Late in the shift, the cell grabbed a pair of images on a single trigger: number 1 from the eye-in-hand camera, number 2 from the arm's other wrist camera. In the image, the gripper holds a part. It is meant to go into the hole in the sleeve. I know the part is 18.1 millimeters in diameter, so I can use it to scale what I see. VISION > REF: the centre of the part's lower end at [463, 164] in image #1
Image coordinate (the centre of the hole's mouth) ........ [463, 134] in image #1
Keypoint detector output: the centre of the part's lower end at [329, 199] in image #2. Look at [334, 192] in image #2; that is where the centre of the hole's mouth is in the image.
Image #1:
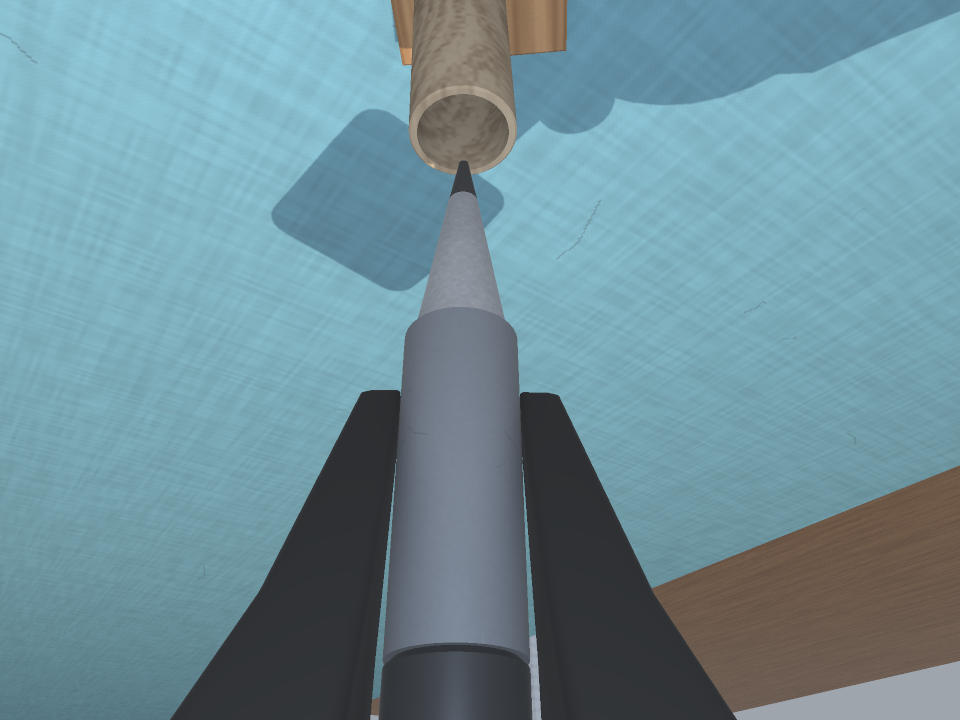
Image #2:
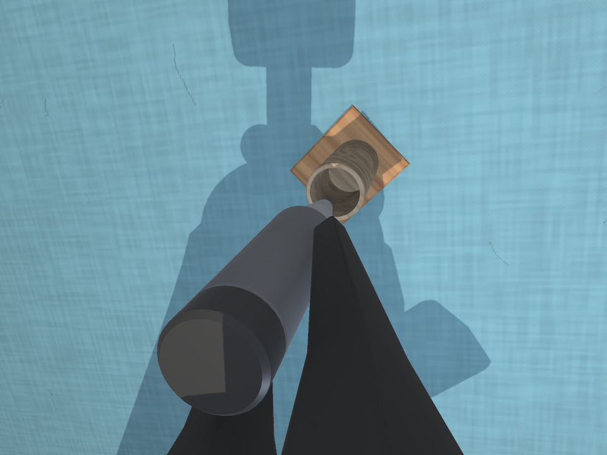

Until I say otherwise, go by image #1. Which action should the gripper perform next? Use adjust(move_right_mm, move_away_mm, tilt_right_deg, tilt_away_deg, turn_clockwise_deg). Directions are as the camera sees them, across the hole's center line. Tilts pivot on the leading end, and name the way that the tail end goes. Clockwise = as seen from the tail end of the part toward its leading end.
adjust(0.0, 0.0, 1, -1, 0)
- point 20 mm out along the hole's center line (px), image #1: [464, 202]
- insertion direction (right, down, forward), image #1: [-0.03, -0.81, 0.58]
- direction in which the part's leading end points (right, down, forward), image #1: [0.00, -0.82, 0.58]
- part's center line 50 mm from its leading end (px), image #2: [295, 247]
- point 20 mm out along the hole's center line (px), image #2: [323, 208]
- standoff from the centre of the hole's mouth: 9.1 mm
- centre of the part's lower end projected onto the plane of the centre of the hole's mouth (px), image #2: [334, 192]
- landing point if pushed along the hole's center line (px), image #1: [463, 134]
